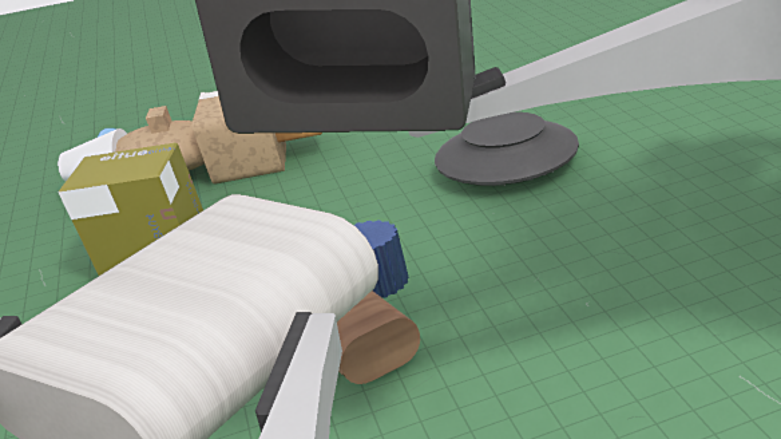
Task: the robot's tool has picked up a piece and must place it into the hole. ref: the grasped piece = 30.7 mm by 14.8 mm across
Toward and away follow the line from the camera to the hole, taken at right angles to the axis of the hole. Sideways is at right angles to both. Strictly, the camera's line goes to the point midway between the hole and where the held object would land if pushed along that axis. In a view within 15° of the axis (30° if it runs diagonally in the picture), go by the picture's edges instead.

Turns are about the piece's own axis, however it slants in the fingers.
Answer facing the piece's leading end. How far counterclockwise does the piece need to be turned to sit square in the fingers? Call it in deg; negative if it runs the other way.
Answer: 0
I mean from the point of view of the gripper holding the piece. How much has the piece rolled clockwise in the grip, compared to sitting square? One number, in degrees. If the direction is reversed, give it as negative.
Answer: 0
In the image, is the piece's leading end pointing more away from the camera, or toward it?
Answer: away
